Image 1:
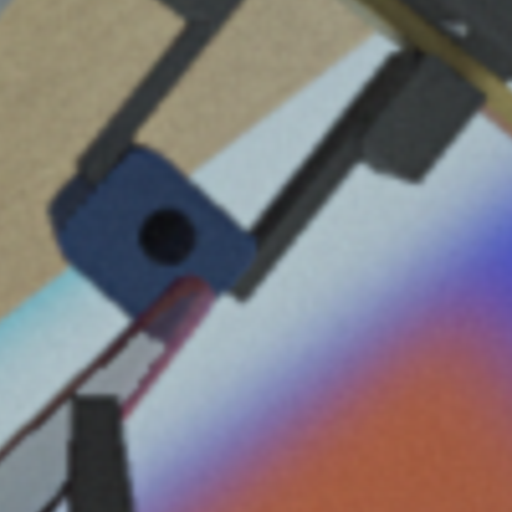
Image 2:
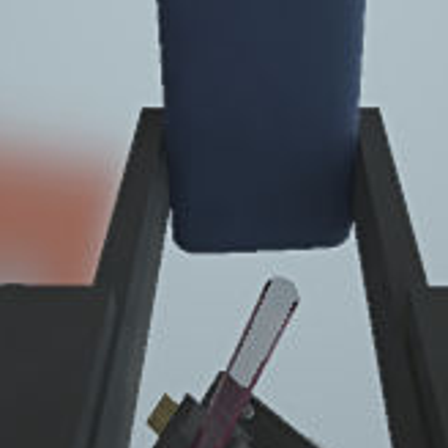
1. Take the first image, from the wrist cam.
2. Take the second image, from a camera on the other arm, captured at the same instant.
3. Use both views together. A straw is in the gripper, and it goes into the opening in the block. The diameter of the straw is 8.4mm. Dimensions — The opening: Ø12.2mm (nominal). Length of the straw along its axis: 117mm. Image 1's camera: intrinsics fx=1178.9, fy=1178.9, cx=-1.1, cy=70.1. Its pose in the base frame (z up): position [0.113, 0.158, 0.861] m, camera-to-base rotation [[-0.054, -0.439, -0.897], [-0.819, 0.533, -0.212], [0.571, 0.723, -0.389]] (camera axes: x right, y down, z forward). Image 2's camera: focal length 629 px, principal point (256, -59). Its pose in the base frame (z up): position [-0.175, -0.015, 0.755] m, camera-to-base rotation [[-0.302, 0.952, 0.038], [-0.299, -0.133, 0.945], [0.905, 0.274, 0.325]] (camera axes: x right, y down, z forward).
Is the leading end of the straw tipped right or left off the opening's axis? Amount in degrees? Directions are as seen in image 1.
18.7 deg right

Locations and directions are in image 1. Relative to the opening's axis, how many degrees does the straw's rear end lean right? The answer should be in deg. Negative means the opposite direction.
-18.7
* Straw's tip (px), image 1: (190, 298)
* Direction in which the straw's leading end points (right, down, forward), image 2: [0.23, -0.81, -0.54]
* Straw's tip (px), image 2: (281, 295)
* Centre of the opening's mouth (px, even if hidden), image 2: (262, 203)

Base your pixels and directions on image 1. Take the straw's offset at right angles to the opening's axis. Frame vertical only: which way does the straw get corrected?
Toward the top
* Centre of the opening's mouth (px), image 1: (167, 237)
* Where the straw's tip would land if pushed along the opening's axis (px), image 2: (282, 183)
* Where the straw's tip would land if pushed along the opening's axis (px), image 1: (166, 271)

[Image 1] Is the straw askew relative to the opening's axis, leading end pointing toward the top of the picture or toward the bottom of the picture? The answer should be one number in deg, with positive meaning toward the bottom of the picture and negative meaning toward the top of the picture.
-1.3

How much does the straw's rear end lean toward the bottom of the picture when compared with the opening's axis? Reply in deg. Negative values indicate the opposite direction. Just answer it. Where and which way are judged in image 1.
1.3
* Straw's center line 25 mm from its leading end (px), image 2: (255, 346)
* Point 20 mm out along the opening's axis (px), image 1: (182, 250)
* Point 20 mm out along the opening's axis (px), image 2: (262, 279)
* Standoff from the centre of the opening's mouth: 31.2 mm
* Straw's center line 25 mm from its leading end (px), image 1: (163, 328)
